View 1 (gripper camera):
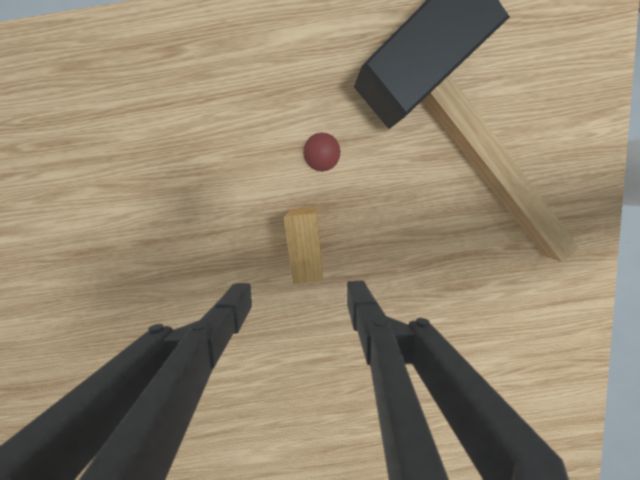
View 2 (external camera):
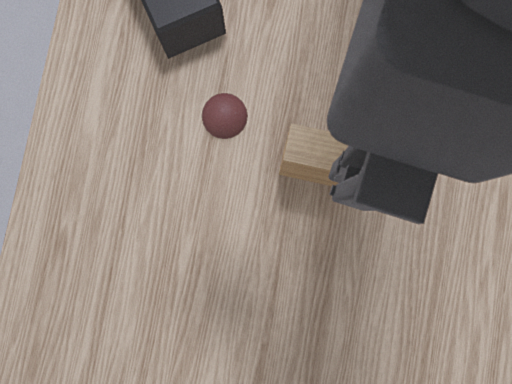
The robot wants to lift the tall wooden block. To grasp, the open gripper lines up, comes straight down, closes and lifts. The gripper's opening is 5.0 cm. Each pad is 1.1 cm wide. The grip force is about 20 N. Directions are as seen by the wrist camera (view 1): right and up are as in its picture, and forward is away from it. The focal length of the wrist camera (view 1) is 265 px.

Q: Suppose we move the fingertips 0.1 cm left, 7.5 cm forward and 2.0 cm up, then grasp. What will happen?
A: The fingers miss it, and close on air.

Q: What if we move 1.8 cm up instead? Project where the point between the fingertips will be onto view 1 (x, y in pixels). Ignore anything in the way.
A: (299, 259)

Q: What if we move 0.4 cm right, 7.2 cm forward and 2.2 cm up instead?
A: (311, 248)
